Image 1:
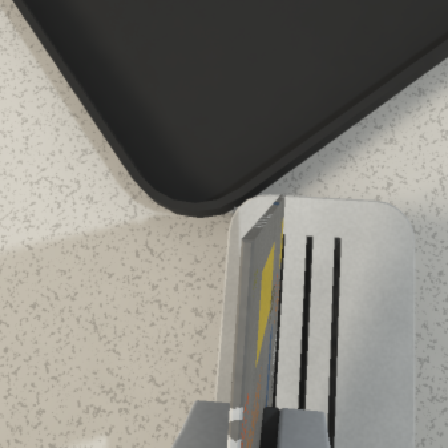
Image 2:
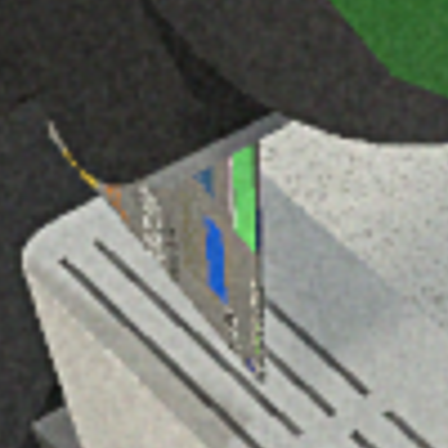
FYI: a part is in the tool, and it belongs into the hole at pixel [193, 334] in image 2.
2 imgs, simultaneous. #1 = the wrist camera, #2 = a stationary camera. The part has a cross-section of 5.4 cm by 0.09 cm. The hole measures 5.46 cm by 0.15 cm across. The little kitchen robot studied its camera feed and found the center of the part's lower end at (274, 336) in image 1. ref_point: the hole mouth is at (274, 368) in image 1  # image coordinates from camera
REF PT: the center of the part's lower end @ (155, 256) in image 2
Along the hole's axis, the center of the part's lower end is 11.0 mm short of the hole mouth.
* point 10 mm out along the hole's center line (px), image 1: (272, 371)
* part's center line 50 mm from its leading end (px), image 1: (256, 439)
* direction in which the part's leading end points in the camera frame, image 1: [0.06, 0.08, 1.00]
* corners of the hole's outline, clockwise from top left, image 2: (93, 245), (101, 241), (300, 429), (292, 434)
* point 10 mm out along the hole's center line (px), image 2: (180, 284)
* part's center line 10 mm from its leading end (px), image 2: (151, 213)
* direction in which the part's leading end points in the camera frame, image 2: [-0.11, 0.45, 0.89]
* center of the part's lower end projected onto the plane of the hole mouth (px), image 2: (169, 312)
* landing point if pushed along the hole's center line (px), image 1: (275, 335)
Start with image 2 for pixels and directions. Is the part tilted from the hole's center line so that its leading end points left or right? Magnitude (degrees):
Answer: left, 5°
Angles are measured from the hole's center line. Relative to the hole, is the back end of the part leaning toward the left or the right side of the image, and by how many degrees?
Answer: Toward the right side, 5 degrees
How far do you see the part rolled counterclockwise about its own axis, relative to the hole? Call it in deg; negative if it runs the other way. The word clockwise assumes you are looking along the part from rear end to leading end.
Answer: -1
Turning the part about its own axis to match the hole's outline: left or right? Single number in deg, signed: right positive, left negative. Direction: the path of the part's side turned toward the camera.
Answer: 1
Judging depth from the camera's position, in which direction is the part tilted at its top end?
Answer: Toward the camera's position
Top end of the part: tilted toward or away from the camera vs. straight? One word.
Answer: toward
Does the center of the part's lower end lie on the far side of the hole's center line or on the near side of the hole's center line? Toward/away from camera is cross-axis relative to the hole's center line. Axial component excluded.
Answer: far side
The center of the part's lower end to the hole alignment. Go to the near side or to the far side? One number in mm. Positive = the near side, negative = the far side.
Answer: 6
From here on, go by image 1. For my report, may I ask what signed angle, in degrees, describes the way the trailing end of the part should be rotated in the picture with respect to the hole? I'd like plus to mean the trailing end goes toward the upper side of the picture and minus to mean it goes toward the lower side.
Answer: +13°
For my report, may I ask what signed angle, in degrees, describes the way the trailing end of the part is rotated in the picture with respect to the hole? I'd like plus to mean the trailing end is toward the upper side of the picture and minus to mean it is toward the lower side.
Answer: -13°
